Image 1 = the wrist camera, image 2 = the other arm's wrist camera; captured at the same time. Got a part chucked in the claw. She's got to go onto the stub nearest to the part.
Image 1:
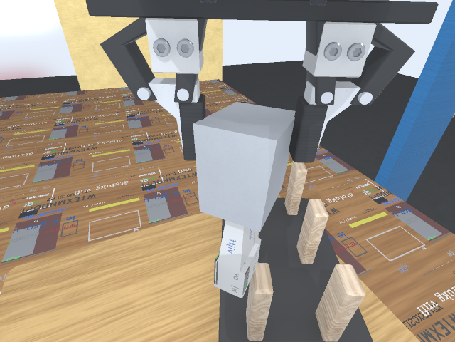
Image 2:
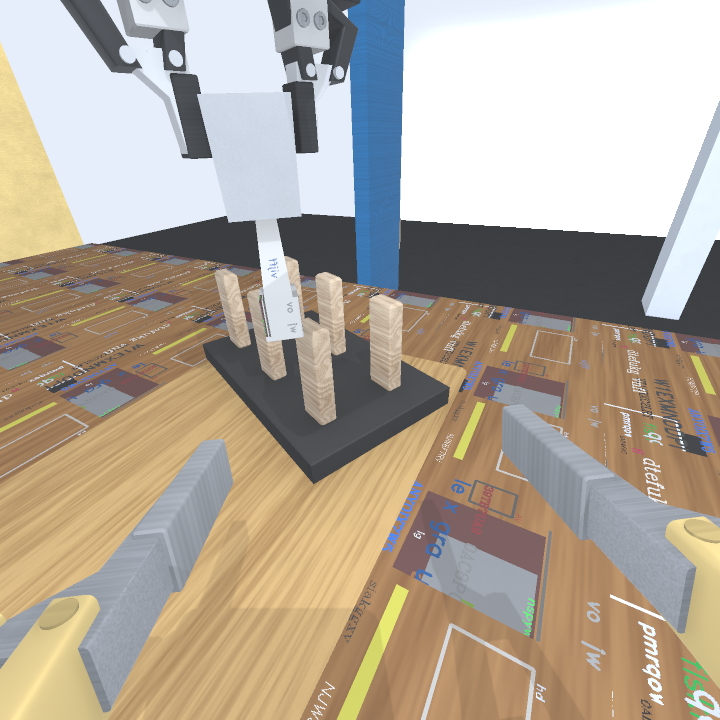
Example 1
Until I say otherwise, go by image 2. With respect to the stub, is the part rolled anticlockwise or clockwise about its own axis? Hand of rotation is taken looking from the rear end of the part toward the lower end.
clockwise
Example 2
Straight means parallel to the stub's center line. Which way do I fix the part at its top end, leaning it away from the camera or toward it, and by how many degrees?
Toward the camera, 5°
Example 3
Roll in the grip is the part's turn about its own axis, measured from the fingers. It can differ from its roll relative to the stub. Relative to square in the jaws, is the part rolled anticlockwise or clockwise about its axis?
clockwise
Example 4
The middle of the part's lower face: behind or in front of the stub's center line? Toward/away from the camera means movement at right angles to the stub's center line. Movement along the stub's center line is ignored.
in front
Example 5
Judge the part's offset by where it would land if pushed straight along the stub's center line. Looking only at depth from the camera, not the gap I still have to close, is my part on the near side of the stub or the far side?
It's on the near side.
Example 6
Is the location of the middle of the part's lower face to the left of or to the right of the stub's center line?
left
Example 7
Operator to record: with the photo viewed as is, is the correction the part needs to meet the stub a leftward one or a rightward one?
Rightward
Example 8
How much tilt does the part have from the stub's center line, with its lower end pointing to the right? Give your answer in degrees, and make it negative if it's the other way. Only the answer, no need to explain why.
1
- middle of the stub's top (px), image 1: (262, 275)
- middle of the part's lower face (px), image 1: (236, 273)
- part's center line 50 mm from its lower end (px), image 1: (242, 211)
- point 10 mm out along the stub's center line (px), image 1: (263, 266)
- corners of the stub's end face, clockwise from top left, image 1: (254, 263), (266, 263), (270, 289), (257, 289)
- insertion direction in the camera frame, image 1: [-0.02, 0.83, 0.56]
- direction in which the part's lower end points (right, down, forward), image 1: [-0.05, 0.88, 0.48]
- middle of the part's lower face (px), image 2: (284, 330)
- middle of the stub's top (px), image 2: (310, 324)
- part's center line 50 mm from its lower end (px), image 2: (268, 233)
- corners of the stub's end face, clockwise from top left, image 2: (296, 321), (308, 317), (325, 327), (313, 331)
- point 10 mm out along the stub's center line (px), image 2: (308, 307)
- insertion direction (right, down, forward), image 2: [0.03, 0.86, 0.51]
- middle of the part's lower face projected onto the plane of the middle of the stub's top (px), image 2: (284, 332)
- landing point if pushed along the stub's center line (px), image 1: (236, 275)
